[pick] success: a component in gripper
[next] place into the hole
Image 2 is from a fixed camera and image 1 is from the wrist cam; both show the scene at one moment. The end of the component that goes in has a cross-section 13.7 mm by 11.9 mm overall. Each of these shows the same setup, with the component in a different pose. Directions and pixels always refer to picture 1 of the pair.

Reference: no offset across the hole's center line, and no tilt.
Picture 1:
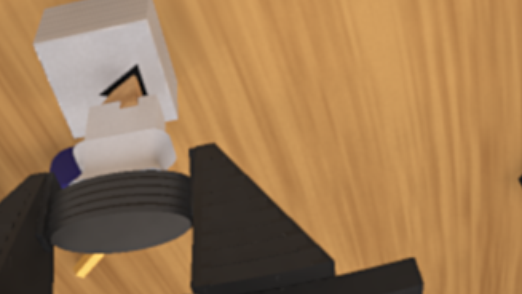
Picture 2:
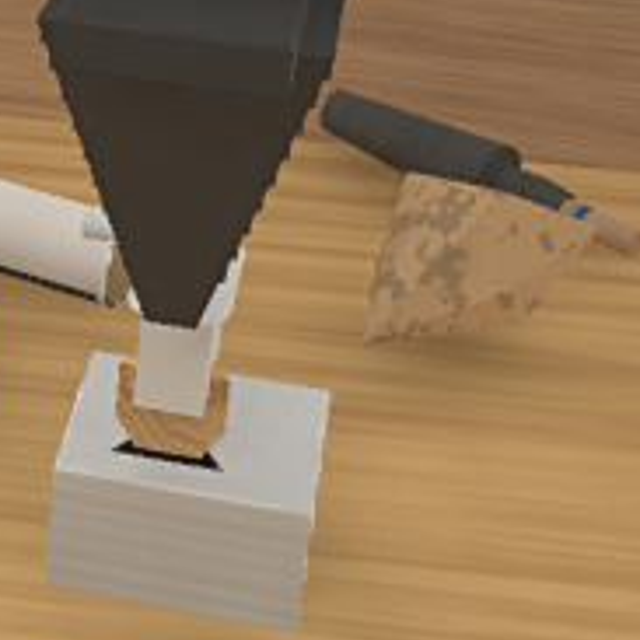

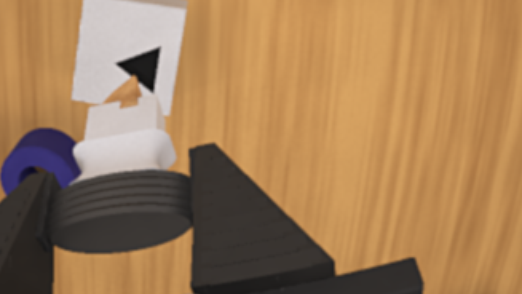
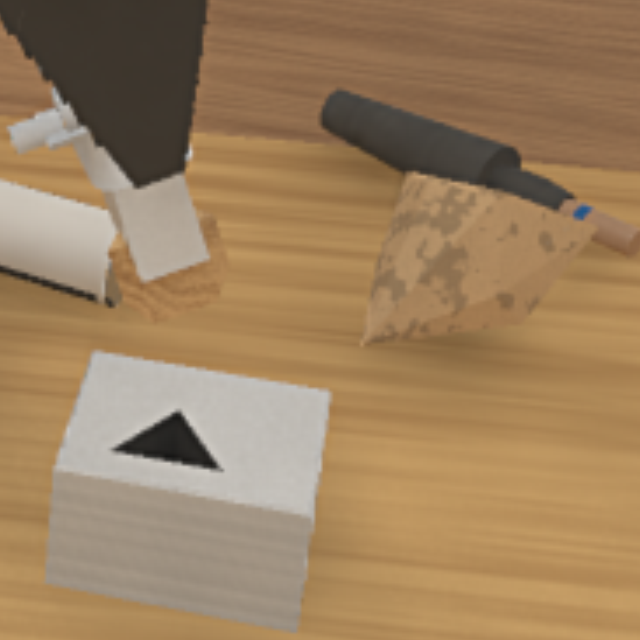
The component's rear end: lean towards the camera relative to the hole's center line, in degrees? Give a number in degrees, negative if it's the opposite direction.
-18.1
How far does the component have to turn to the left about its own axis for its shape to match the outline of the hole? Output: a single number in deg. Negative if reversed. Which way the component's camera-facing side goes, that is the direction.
-22.3
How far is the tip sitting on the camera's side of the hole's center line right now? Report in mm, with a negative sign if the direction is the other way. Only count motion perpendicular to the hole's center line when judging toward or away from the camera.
-0.9
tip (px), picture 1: (129, 89)

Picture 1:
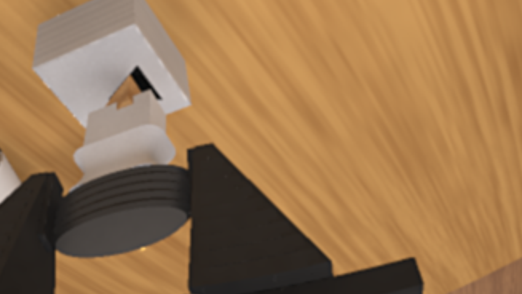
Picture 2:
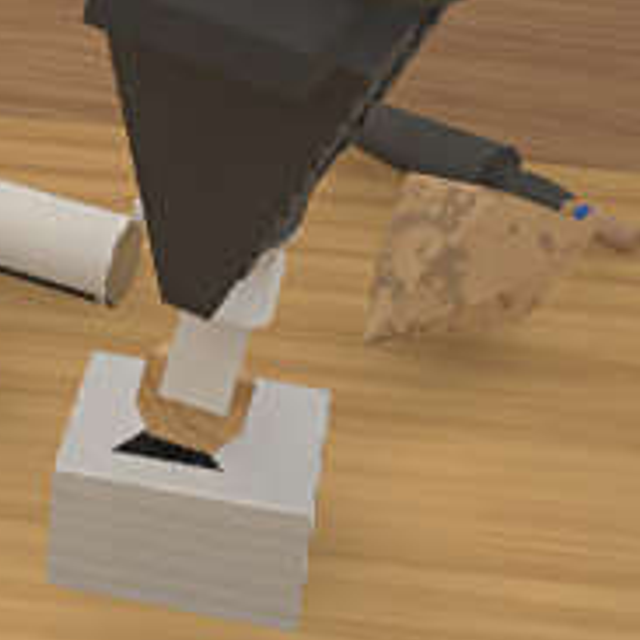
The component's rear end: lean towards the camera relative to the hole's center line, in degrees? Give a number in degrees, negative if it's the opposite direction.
7.7
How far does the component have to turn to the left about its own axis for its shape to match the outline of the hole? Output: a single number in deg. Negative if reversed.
0.9
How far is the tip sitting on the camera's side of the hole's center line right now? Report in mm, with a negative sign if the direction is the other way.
0.6
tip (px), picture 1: (128, 89)

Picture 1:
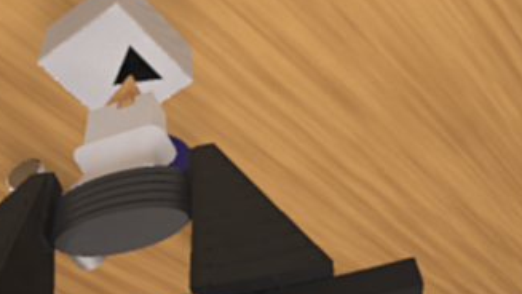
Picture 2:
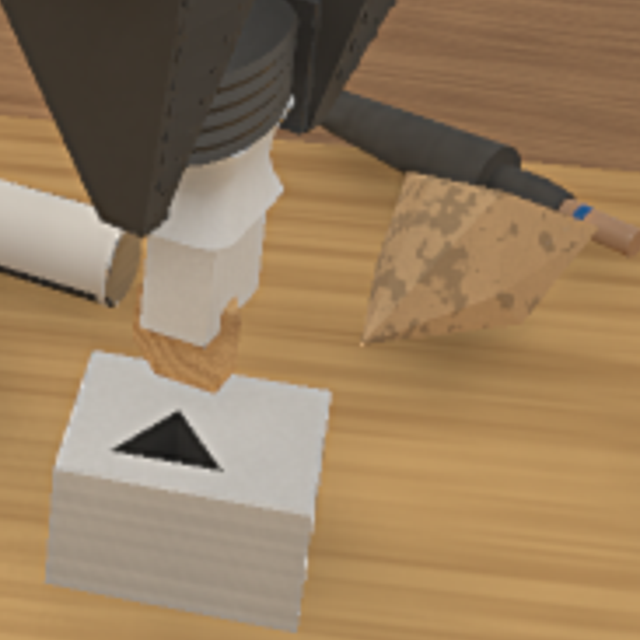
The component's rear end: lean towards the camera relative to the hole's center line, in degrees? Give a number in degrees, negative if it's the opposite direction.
0.0
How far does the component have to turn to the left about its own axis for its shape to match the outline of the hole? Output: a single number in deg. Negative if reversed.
15.7
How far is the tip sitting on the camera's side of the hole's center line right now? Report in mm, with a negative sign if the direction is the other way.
1.4
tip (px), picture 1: (129, 89)
